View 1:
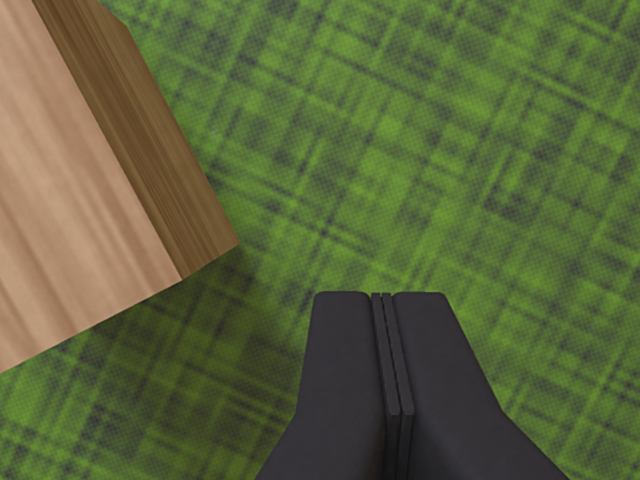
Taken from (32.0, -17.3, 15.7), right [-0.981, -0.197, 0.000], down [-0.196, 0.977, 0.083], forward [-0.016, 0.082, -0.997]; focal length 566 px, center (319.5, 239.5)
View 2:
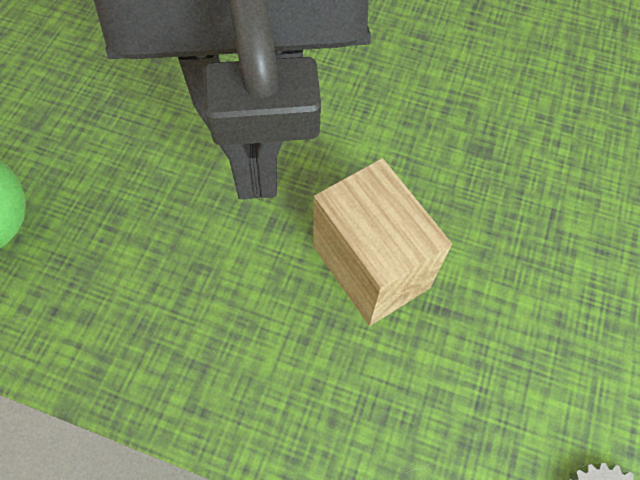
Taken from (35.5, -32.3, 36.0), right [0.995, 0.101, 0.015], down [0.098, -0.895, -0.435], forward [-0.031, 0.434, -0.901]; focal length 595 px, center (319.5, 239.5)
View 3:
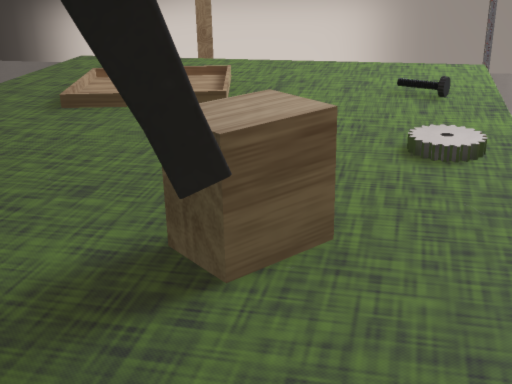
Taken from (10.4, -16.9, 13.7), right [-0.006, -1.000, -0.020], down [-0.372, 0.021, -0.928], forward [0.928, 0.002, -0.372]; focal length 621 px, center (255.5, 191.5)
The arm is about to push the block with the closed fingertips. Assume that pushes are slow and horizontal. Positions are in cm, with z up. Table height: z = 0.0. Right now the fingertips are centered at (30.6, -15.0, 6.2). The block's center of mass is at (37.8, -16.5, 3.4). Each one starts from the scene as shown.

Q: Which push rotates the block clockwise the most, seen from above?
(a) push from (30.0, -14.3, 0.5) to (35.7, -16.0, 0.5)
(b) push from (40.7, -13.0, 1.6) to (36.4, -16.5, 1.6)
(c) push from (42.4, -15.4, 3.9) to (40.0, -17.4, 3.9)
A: (c)

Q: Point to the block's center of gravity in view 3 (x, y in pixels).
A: (249, 178)

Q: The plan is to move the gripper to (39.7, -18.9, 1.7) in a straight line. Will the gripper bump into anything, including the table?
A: Yes.
